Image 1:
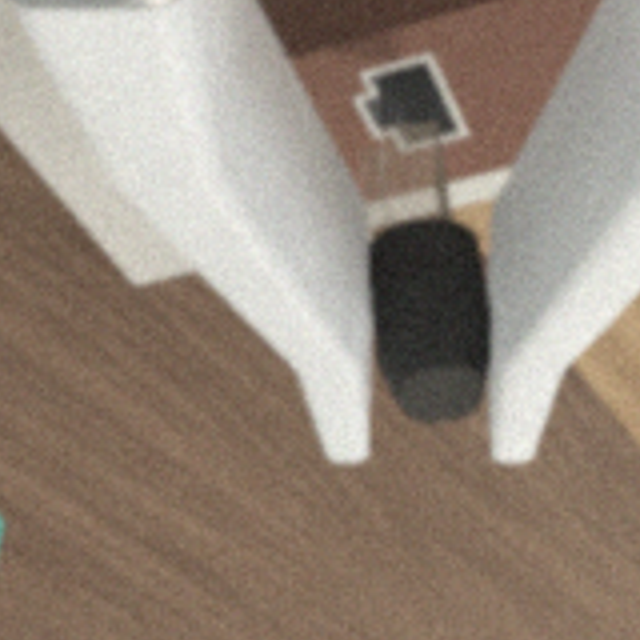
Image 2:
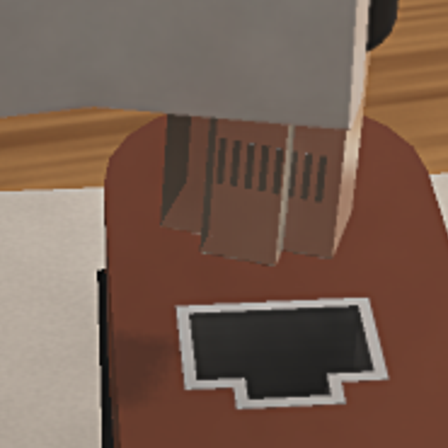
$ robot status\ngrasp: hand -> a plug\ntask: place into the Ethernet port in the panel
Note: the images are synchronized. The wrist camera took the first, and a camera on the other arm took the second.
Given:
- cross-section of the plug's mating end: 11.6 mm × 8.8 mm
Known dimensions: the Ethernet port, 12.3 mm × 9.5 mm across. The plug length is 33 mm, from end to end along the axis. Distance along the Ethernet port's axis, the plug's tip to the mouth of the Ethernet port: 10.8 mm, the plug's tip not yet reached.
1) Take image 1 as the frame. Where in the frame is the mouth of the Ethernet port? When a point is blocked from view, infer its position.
x=415, y=104

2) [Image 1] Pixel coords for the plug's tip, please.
x=407, y=159

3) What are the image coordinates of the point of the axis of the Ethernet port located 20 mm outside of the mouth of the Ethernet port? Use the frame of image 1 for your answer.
x=414, y=229

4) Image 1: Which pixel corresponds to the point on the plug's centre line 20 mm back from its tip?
x=428, y=297

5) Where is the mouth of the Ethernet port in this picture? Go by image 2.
x=279, y=342

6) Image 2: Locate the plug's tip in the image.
x=257, y=221

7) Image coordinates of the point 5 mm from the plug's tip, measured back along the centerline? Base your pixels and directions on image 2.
x=262, y=155

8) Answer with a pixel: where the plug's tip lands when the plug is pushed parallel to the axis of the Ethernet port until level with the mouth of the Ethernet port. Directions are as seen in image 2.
x=253, y=345

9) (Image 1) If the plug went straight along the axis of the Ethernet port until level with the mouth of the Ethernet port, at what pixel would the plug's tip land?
x=408, y=94

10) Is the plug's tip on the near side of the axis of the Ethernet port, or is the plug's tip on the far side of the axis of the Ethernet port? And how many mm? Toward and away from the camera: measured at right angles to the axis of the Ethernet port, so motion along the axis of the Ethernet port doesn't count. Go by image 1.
2 mm to the near side

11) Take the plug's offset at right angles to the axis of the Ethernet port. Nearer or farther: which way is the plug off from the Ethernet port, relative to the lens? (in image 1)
Nearer

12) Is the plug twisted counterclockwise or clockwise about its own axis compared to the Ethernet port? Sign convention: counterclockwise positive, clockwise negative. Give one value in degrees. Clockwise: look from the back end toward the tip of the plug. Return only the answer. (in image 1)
-20

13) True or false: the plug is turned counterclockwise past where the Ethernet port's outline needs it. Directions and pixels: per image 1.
False

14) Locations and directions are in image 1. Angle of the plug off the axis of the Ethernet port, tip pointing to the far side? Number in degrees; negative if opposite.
-1

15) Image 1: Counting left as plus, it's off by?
1 mm

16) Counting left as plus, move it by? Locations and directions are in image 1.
-1 mm

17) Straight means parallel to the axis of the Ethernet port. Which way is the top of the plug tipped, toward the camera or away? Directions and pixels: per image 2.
away

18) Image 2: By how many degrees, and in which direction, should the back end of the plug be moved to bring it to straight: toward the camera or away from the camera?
6°, toward the camera
